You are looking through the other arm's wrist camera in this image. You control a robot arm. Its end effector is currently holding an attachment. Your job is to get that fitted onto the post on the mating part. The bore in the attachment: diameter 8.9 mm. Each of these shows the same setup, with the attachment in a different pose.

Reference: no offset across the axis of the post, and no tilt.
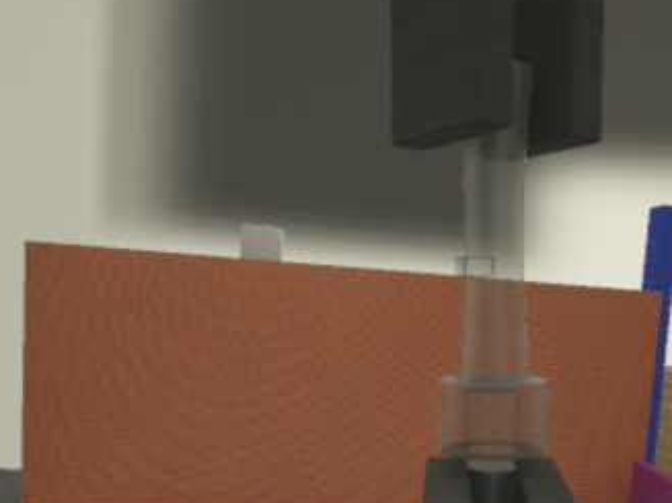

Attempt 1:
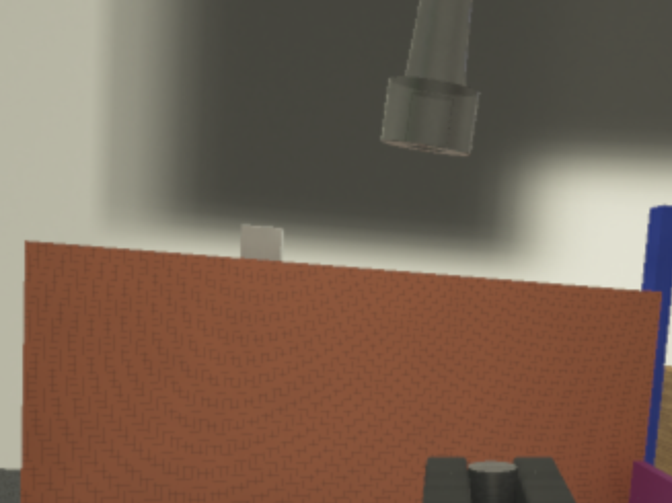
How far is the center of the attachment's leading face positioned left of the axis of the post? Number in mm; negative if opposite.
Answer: 13

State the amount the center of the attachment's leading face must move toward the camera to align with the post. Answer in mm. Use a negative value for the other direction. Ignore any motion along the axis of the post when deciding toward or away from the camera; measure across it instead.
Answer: 32

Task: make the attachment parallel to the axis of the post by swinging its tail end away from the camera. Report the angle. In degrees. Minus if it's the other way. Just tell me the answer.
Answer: 6.7

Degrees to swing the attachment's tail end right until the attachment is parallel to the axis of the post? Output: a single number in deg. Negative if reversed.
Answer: -8.7

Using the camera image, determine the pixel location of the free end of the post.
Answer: (492, 466)

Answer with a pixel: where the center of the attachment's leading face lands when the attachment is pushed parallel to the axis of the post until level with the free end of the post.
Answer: (426, 434)

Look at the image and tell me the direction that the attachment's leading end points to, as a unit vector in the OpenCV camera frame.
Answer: [-0.15, 0.97, 0.21]

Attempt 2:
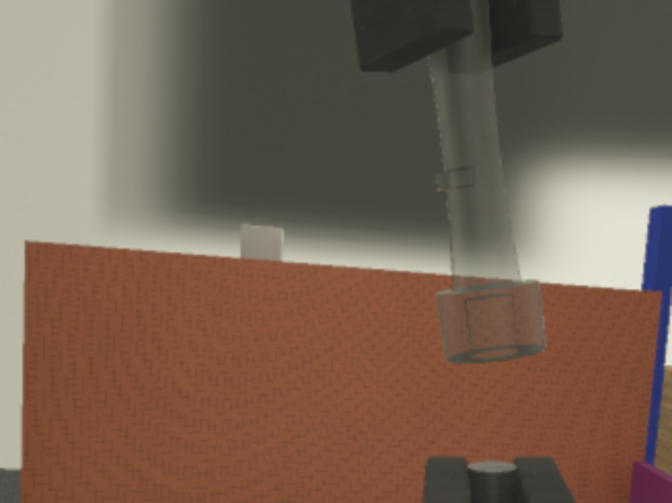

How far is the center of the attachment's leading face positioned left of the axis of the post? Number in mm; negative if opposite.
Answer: 0

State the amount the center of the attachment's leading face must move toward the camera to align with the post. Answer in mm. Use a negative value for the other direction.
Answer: 8

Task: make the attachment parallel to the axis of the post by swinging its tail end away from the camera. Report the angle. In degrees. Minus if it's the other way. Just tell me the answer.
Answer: 4.4

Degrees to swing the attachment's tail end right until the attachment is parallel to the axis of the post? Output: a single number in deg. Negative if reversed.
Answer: 7.1

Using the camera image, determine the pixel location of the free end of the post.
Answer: (492, 466)

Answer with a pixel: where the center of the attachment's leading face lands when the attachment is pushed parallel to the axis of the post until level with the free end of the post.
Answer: (494, 457)

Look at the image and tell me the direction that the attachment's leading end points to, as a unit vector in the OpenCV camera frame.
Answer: [0.13, 0.98, 0.17]

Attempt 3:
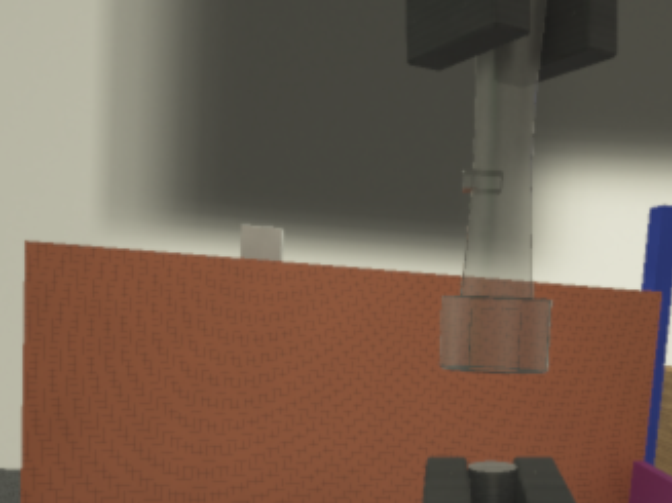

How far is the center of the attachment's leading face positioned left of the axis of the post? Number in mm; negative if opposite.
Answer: 0

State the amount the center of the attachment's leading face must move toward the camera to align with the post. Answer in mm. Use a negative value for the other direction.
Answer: 0

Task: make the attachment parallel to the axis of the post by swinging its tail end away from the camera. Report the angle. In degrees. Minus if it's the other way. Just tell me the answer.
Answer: -1.7

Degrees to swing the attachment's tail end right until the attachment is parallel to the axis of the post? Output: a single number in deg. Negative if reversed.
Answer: -2.3

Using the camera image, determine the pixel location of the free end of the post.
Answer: (492, 466)

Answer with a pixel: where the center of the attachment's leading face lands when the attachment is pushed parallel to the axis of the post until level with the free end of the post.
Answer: (492, 466)

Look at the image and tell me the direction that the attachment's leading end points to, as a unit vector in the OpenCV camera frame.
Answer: [-0.04, 1.00, 0.07]

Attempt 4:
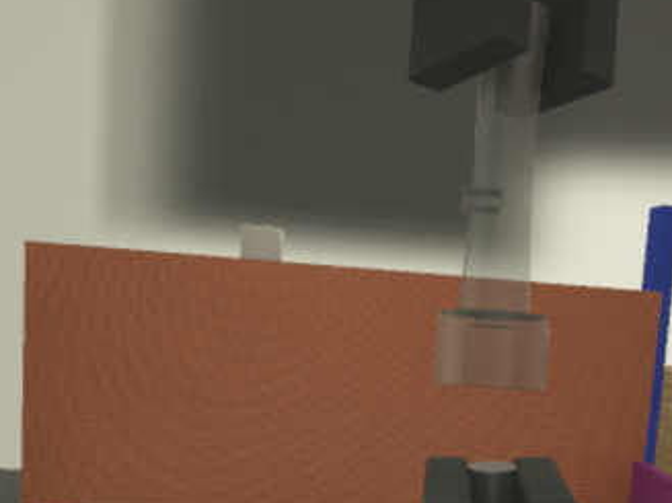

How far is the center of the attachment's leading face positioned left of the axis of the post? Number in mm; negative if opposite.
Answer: 1

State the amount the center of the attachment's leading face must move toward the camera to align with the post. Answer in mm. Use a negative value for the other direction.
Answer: -2

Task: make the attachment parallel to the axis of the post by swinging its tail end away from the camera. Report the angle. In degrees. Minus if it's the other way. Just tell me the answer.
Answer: -6.6

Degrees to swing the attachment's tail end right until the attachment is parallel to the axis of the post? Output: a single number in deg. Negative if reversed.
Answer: -3.4

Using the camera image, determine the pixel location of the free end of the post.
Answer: (492, 466)

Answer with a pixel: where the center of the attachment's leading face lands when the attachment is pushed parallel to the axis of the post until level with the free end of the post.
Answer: (488, 469)

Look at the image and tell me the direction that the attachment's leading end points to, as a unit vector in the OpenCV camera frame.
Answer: [-0.07, 1.00, -0.01]

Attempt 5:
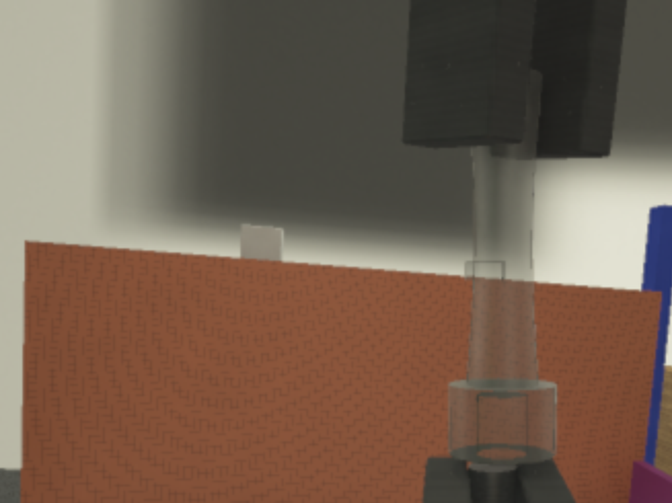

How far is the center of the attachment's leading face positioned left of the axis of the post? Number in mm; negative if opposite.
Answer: -2

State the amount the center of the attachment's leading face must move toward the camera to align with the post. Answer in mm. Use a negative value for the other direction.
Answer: 1

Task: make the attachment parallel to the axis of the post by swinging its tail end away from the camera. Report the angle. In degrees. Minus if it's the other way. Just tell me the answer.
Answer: 0.0

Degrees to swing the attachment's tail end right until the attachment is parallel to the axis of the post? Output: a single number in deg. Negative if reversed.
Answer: 0.0

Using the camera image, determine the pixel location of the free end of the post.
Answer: (492, 466)

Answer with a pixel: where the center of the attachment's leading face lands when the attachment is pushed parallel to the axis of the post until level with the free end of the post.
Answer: (501, 465)

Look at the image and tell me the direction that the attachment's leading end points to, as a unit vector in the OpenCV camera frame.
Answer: [0.00, 0.99, 0.10]
